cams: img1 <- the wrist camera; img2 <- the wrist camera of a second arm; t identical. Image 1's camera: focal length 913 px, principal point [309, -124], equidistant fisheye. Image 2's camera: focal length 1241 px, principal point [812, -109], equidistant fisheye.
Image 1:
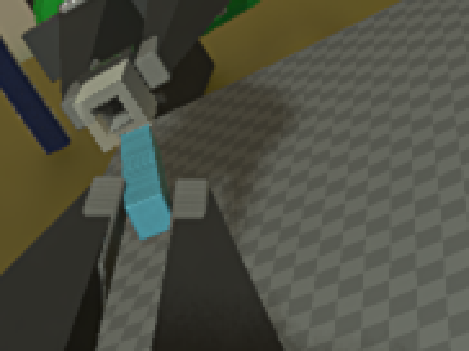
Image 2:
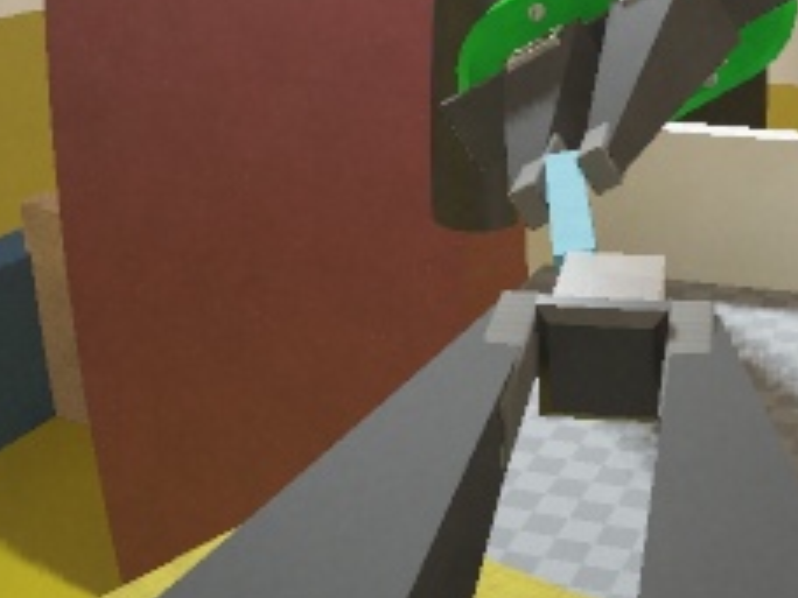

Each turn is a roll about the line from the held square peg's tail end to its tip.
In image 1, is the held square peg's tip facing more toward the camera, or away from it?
away

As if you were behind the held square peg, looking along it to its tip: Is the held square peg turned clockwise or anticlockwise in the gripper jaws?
anticlockwise

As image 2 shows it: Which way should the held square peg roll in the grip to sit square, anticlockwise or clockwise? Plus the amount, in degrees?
anticlockwise, 21.8°
